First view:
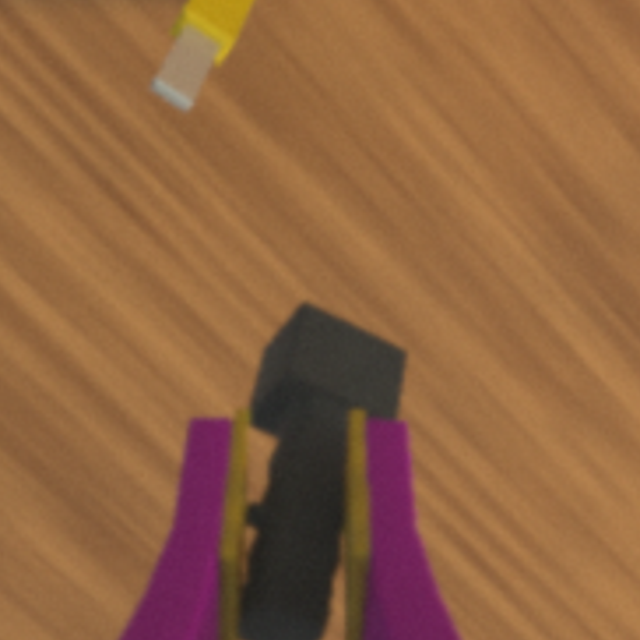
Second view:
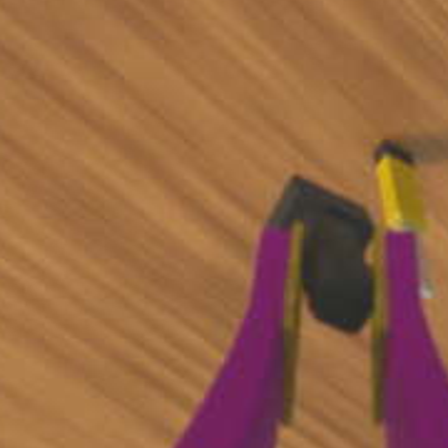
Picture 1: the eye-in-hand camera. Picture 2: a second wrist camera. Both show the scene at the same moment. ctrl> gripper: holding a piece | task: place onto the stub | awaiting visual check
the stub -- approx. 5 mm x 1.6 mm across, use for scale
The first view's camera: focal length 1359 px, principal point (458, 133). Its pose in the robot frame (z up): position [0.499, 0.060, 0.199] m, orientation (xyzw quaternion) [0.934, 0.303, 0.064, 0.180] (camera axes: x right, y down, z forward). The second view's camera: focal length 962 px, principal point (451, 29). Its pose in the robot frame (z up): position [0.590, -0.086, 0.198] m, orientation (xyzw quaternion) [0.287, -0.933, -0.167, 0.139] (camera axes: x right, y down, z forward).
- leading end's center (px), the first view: (335, 349)
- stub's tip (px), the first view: (170, 96)
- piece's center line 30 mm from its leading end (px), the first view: (289, 578)
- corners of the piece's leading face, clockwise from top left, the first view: (303, 297), (410, 349), (365, 399), (261, 349)
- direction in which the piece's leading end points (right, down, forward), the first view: [0.08, -0.61, 0.78]
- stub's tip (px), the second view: (421, 292)
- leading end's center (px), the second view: (315, 217)
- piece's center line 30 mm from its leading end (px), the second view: (339, 286)
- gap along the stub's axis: 11.5 mm
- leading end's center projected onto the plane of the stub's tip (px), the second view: (313, 180)
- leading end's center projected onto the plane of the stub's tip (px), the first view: (342, 300)

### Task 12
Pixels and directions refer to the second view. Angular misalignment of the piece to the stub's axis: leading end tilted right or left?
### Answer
left

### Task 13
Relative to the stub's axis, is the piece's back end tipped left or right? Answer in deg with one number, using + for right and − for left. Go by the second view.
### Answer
6.5

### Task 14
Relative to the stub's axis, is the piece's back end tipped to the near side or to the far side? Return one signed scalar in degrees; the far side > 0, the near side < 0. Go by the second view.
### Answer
-15.5

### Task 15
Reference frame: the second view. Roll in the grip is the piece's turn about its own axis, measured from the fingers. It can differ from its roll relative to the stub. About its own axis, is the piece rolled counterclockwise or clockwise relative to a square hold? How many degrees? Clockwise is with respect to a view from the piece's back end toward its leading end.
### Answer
clockwise, 26.7°

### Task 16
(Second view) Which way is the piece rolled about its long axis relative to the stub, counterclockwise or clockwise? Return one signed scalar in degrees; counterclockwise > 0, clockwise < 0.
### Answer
3.3

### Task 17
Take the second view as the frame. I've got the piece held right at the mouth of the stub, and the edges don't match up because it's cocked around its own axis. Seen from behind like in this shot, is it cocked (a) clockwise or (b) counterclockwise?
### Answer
b

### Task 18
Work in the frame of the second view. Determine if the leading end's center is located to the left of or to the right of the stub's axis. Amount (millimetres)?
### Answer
left, 16.4 mm

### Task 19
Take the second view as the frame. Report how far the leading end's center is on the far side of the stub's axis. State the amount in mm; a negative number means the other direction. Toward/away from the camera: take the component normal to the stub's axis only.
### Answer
-28.1

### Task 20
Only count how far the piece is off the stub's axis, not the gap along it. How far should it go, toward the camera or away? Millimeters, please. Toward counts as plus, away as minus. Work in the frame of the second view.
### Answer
-28.1 mm
